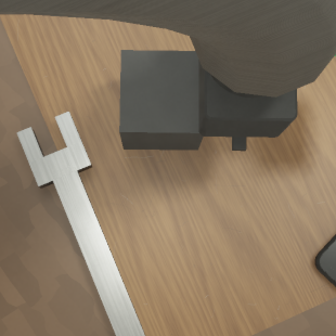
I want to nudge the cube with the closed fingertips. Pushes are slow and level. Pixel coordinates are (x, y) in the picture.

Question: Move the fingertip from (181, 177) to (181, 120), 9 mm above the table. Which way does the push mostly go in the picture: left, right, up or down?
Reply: up

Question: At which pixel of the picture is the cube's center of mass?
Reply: (161, 103)

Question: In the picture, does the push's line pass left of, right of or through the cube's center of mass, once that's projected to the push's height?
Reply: Right of it

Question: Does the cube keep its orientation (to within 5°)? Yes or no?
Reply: No
